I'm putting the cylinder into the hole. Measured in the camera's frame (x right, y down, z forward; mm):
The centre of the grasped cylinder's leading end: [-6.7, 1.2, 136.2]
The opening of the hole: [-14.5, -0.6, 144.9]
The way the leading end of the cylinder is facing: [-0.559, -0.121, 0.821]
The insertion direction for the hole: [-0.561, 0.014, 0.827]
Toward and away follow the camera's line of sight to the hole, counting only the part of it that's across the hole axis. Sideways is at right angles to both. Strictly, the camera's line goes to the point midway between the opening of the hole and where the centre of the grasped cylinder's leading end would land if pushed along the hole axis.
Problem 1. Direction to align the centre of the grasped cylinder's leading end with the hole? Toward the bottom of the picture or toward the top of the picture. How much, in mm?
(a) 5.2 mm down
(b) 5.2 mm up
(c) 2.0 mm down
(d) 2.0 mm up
d
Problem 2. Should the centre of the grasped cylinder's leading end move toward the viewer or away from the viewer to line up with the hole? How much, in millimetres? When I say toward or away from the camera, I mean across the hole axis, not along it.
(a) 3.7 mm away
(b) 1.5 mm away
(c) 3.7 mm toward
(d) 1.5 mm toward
d
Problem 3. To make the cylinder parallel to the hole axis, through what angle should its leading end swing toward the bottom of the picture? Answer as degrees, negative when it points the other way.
8
